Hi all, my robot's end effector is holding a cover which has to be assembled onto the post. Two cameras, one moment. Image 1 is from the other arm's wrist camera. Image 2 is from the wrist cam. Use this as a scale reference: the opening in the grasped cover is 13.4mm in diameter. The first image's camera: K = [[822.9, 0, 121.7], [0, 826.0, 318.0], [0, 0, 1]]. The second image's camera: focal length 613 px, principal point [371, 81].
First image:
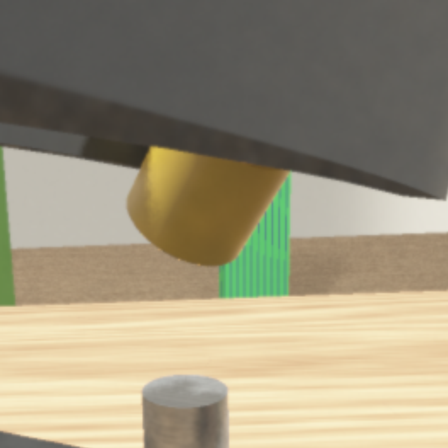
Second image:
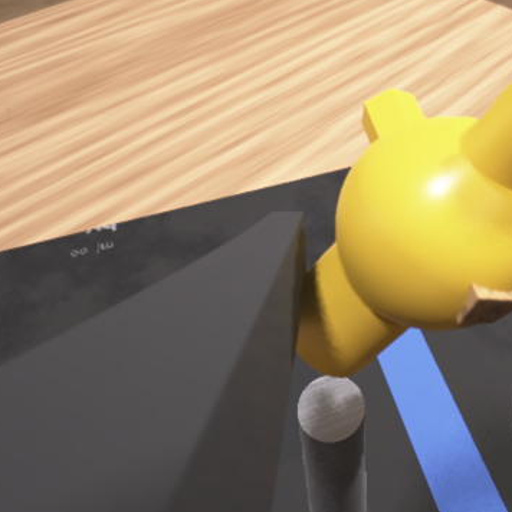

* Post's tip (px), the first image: [184, 390]
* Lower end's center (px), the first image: [183, 223]
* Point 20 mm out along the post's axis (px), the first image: [182, 253]
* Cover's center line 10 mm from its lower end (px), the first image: [216, 164]
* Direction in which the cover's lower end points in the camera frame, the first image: [-0.36, 0.68, 0.64]
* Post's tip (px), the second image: [331, 407]
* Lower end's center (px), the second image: [327, 326]
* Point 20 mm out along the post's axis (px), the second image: [326, 342]
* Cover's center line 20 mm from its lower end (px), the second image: [399, 257]
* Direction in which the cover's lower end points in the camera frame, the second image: [-0.57, 0.69, 0.44]
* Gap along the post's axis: 24 mm
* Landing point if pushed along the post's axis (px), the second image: [332, 406]
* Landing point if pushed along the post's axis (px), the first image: [186, 390]
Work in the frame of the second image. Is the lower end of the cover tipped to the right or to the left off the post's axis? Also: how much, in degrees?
34.6° left
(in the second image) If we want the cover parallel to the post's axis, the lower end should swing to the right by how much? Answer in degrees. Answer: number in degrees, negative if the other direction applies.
34.6
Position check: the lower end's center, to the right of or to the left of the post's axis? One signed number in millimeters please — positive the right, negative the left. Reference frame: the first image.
0
